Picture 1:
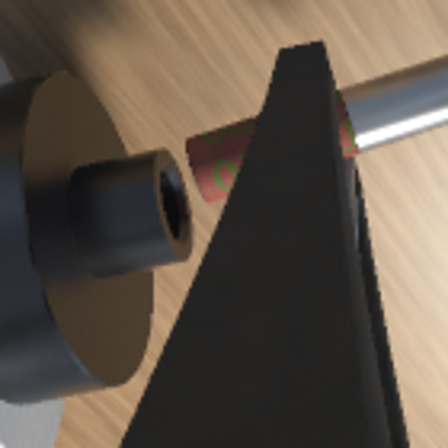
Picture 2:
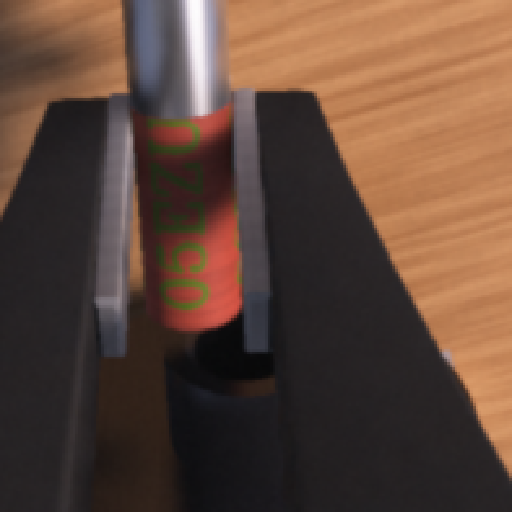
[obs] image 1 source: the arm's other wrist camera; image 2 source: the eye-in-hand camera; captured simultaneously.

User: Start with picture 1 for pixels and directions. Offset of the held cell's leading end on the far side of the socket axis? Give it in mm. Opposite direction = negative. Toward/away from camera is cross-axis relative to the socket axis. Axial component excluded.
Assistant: -3.4
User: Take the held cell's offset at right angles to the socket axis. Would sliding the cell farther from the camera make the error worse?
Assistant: No
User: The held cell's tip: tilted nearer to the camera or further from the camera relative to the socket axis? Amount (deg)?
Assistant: 7 degrees nearer
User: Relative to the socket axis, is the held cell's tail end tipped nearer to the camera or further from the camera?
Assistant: Further
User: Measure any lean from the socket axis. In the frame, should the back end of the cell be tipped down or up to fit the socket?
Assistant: down
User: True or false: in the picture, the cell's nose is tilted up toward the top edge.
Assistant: False
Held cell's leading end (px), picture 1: (195, 171)
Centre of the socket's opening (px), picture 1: (174, 204)
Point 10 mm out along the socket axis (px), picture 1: (236, 190)
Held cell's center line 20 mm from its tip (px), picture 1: (319, 131)
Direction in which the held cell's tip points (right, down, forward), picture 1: [-0.95, 0.31, -0.03]
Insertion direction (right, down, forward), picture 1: [-0.97, 0.22, 0.09]
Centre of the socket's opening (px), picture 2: (243, 340)
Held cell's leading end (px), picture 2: (193, 308)
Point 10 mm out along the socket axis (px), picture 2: (241, 269)
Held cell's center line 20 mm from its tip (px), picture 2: (183, 141)
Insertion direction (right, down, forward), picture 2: [0.05, 0.85, 0.53]
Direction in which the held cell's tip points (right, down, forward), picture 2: [0.06, 0.92, 0.39]
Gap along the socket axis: 5.1 mm
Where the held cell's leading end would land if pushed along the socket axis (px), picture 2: (195, 343)
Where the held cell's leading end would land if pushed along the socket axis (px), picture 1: (163, 178)
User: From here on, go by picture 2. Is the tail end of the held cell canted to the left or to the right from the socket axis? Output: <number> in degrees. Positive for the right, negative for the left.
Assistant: -1
